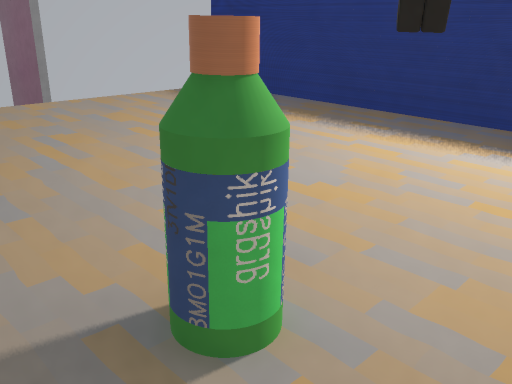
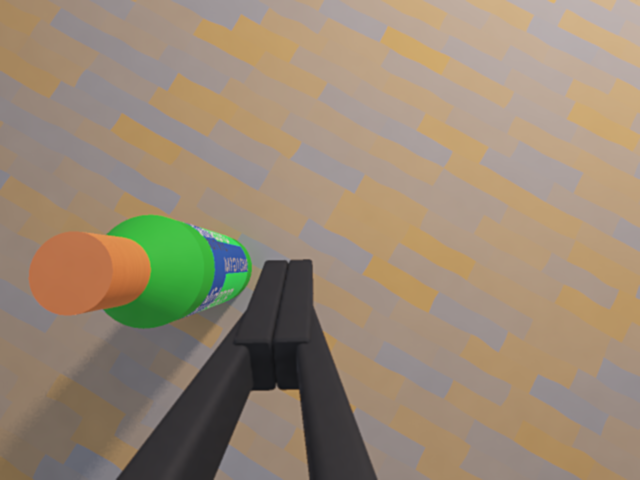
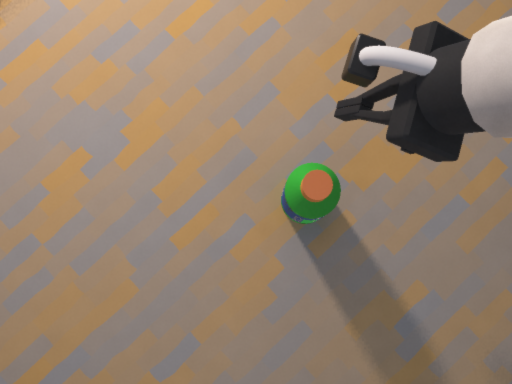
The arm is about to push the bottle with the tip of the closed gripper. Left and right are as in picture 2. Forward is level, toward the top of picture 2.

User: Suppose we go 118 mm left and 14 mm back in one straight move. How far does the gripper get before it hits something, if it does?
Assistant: About 54 mm
